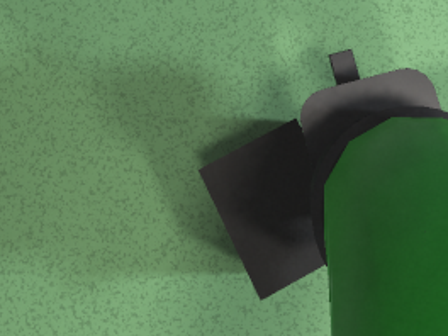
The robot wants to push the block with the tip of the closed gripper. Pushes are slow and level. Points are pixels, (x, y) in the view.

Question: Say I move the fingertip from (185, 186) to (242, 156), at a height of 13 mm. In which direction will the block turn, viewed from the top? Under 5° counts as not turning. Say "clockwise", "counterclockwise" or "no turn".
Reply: clockwise

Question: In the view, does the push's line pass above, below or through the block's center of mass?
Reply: Above it

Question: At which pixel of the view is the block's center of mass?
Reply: (281, 200)

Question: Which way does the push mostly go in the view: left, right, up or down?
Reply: right
